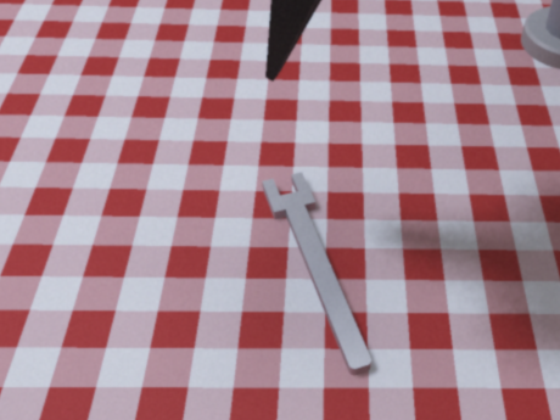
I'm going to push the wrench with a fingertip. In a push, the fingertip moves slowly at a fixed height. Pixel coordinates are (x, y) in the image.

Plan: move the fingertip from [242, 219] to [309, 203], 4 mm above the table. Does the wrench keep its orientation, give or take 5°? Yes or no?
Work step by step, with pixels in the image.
In the image, it goes mostly right.
The center of mass is at [314, 256].
The push's line passes above the center of mass.
Pushing right, above the center of mass, turns it clockwise.
Answer: No
